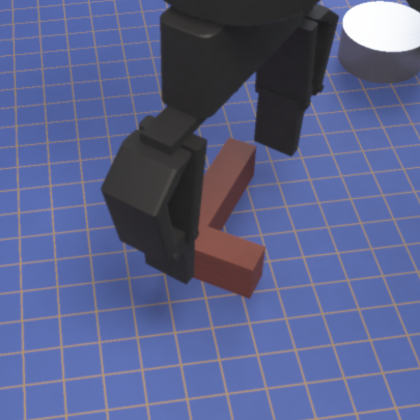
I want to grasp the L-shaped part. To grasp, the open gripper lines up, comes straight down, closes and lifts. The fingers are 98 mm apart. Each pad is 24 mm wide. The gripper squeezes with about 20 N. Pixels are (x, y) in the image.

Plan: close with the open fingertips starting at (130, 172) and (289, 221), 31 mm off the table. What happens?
The fingers miss it, and close on air.
